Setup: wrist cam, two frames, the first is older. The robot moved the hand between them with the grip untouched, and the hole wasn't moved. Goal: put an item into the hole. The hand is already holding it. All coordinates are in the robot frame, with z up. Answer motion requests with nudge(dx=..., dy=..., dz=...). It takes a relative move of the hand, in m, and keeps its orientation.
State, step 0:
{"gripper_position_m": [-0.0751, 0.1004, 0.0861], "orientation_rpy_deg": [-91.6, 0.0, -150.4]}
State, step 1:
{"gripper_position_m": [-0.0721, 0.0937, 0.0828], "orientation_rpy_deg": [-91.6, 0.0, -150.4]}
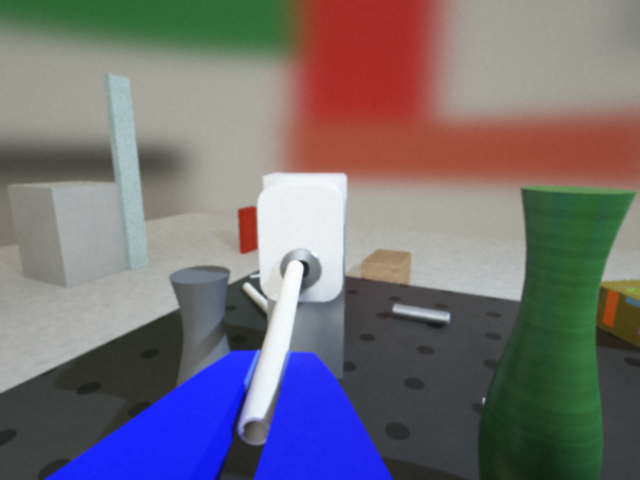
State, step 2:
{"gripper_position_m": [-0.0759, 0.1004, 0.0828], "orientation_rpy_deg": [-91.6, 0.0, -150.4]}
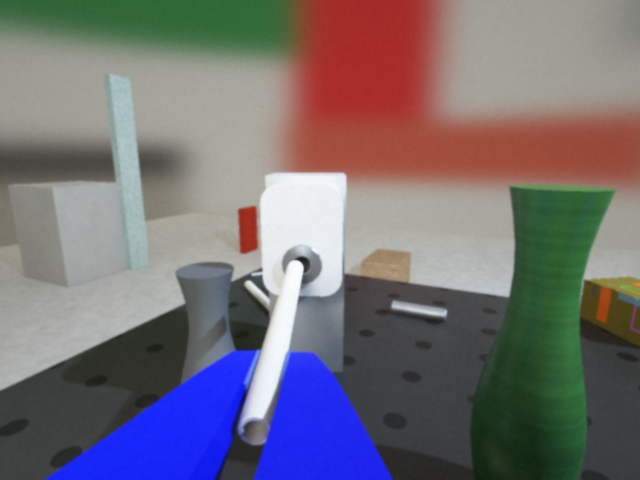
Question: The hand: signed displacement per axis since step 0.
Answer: [-0.0008, 0.0000, -0.0033]
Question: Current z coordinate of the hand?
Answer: 0.0828
